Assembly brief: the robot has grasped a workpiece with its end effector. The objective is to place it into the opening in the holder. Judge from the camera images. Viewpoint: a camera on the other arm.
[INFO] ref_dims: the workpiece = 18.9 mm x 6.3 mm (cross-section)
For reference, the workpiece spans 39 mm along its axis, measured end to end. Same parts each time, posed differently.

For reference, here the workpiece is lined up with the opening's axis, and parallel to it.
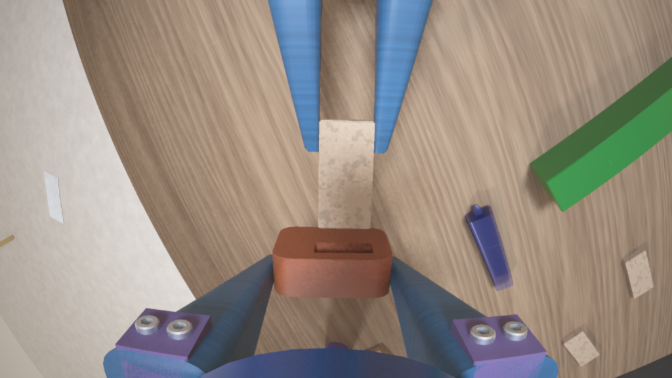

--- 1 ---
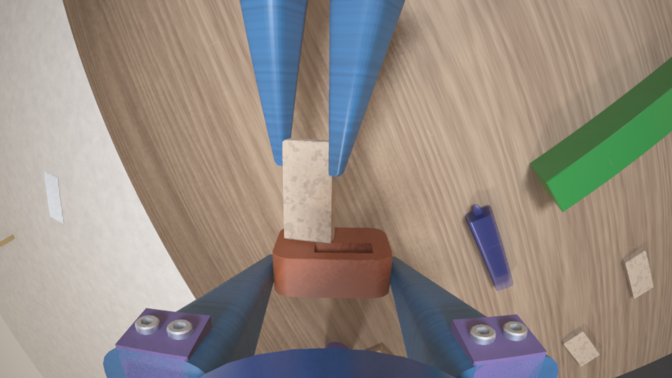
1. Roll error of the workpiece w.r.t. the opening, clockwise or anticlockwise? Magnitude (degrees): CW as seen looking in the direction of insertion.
13° clockwise
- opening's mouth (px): [343, 247]
